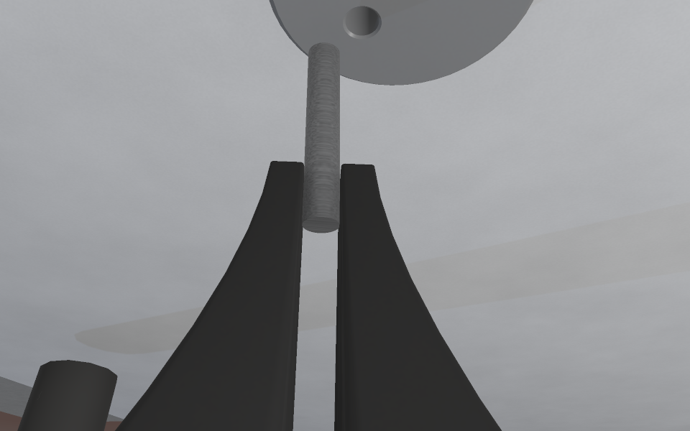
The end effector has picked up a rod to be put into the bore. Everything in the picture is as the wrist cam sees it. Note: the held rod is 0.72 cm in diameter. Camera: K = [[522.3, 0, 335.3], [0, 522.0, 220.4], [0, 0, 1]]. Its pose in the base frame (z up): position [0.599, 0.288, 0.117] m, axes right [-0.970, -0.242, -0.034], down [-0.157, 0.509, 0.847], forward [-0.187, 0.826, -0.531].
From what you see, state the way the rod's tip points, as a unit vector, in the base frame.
[0.05, -0.10, -0.99]

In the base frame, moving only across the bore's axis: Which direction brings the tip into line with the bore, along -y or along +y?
-y

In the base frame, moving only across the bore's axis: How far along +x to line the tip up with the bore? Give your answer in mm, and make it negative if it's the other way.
-7.7

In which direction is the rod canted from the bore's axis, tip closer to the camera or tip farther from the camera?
closer

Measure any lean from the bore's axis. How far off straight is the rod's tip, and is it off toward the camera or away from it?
6°, toward the camera

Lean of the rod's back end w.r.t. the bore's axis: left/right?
right

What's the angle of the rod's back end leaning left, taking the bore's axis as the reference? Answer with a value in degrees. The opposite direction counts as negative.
-2

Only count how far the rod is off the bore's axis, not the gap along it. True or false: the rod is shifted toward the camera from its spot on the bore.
False

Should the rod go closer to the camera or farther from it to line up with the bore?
Closer

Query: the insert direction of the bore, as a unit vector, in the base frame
[0.00, 0.00, -1.00]
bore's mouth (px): [362, 23]
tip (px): [324, 54]
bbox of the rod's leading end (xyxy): [308, 42, 340, 65]
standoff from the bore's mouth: 8.5 mm
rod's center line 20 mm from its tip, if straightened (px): [319, 120]
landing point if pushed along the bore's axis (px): [325, 29]
